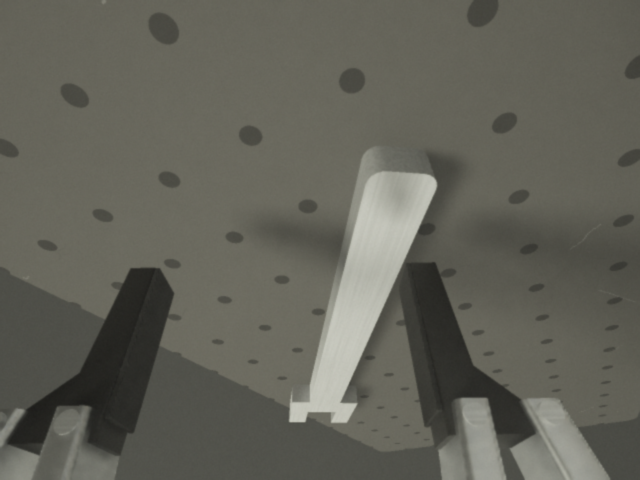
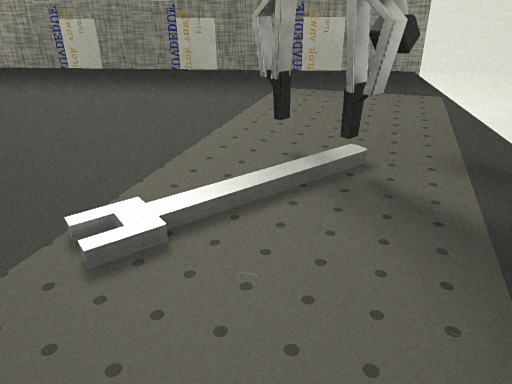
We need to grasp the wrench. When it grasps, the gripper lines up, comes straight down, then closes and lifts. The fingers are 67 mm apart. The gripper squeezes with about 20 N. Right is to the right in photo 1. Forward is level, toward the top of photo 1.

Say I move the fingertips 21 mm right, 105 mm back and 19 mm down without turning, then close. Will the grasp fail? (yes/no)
no

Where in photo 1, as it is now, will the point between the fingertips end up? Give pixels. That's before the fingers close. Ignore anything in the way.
(340, 360)

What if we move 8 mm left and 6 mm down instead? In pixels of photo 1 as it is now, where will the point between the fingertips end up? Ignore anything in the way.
(257, 262)

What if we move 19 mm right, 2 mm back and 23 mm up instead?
(356, 357)
